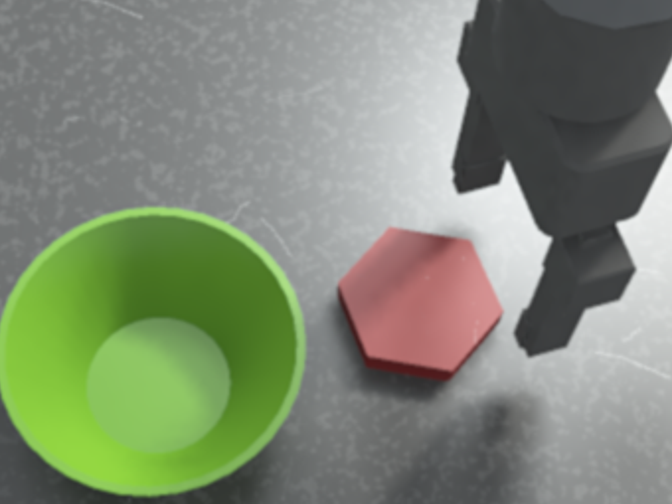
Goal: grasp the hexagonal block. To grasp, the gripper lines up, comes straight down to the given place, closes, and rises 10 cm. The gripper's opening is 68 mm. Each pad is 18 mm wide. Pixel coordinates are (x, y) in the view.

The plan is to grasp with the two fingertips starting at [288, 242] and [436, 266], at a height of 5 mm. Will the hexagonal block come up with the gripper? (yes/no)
no
